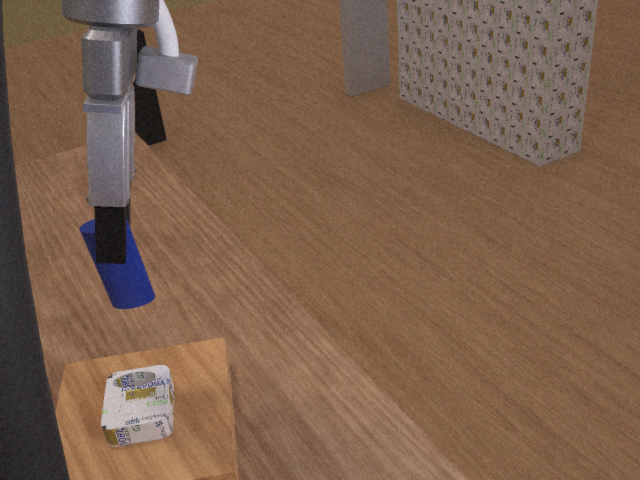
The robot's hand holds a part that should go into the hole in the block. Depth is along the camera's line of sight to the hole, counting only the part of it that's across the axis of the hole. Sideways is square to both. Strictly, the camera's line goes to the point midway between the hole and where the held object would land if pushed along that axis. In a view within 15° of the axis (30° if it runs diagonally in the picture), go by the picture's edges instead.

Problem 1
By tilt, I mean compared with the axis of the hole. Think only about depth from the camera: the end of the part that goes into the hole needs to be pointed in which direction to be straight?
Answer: Toward the camera
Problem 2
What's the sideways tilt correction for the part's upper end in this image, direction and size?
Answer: Right, 5°
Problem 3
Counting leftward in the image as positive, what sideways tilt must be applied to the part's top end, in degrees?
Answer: -5°
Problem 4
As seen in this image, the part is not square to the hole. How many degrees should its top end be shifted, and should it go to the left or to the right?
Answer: 5 degrees, to the right
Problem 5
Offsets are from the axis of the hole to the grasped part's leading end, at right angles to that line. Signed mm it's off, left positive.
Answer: -17.3 mm
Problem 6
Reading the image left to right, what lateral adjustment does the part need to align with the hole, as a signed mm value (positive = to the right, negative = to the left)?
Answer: -17.3 mm
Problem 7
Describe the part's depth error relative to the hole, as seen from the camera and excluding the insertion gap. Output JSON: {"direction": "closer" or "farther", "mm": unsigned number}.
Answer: {"direction": "farther", "mm": 4.0}
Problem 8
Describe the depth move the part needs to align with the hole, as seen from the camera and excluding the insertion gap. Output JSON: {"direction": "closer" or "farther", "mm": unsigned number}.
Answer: {"direction": "closer", "mm": 4.0}
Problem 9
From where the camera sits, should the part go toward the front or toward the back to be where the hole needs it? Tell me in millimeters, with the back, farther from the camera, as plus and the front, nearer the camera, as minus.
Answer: -4.0 mm
